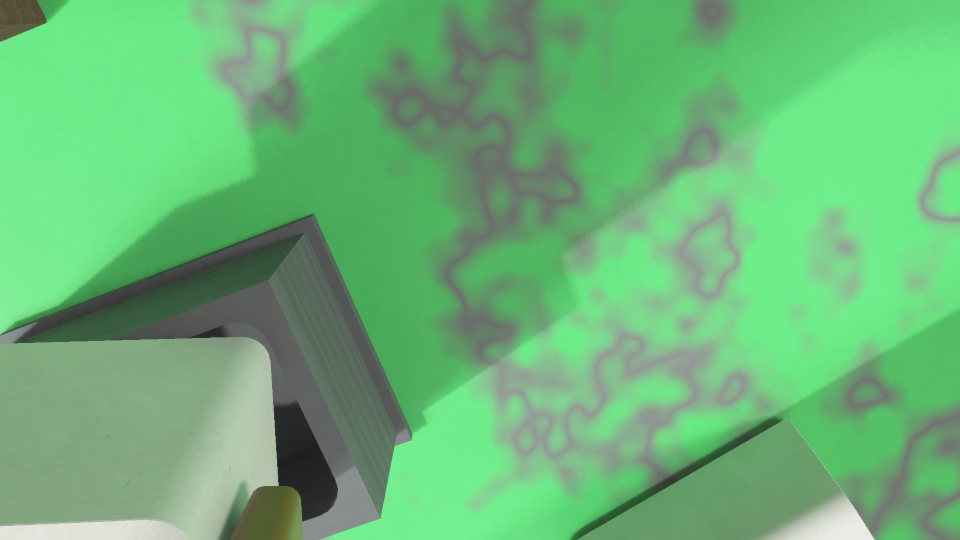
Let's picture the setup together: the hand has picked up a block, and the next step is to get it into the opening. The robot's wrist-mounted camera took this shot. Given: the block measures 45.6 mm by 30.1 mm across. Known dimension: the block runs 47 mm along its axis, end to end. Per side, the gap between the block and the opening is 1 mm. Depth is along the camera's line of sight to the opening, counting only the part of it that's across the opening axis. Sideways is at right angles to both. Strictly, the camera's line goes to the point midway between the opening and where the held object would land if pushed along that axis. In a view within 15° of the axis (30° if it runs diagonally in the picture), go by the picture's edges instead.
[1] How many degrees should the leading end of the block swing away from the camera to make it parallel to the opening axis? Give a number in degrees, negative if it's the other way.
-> -4
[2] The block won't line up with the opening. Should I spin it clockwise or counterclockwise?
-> Spin it 21° counterclockwise.
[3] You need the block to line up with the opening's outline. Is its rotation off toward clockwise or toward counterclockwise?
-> It's off toward clockwise.
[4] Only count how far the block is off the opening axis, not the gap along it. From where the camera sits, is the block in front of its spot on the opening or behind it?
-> in front
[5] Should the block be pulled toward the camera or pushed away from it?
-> pushed
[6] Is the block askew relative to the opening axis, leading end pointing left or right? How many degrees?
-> Left, 3°
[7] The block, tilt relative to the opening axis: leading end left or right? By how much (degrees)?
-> Left, 3°
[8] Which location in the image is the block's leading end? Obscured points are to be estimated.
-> [107, 444]
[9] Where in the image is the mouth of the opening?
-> [152, 466]
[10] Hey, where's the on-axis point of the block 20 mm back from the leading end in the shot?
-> [53, 520]
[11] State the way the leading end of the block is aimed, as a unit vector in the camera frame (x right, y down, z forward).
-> [-0.09, -0.25, 0.96]
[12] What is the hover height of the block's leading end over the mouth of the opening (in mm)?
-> 4.6 mm
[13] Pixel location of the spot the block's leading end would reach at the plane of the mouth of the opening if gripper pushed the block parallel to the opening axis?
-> [120, 429]
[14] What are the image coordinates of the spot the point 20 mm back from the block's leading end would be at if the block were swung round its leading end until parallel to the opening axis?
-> [39, 525]
